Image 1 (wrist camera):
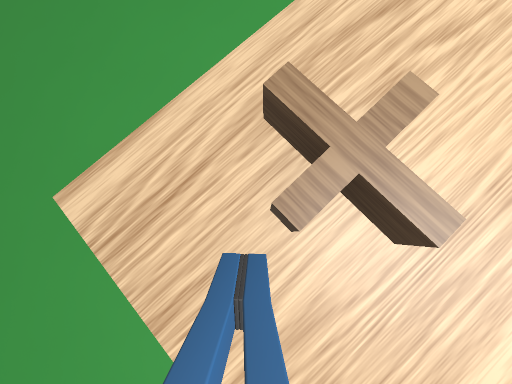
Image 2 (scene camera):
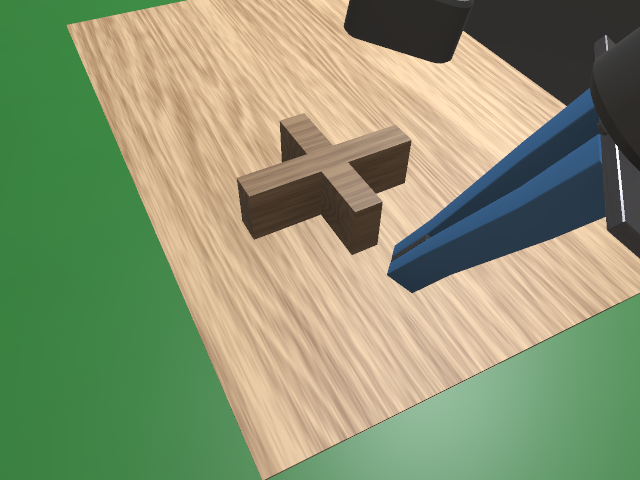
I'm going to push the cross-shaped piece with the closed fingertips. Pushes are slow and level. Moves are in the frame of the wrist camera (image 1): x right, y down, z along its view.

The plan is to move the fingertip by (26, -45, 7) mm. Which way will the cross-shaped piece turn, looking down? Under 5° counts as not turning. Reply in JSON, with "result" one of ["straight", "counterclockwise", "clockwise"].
{"result": "clockwise"}
